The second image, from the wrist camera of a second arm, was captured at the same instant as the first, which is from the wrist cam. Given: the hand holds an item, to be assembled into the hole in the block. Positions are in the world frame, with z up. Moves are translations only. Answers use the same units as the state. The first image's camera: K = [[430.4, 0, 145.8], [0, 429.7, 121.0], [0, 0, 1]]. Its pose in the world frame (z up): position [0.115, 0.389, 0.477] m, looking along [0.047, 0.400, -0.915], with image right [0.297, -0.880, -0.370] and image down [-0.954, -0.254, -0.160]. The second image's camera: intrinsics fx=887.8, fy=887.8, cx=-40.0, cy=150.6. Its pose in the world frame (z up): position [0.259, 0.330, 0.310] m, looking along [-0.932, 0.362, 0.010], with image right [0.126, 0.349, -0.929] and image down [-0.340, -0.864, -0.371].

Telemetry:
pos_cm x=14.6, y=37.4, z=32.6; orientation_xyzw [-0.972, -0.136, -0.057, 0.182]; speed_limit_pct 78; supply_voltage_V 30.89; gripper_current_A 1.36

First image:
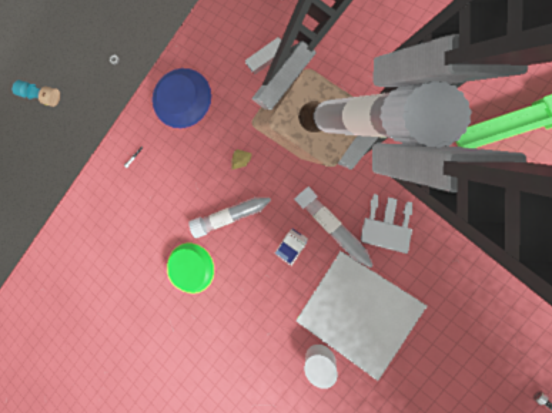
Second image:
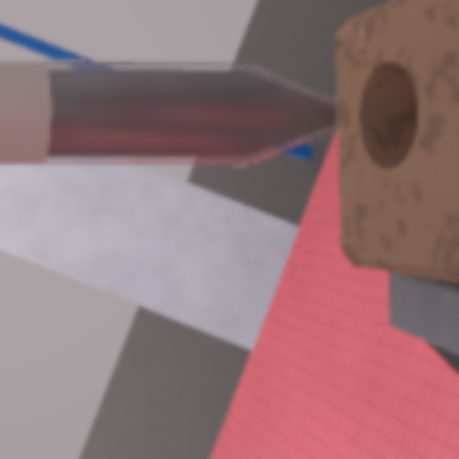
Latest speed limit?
78%

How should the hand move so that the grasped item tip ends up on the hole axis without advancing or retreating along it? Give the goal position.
x=14.6, y=37.4, z=32.6
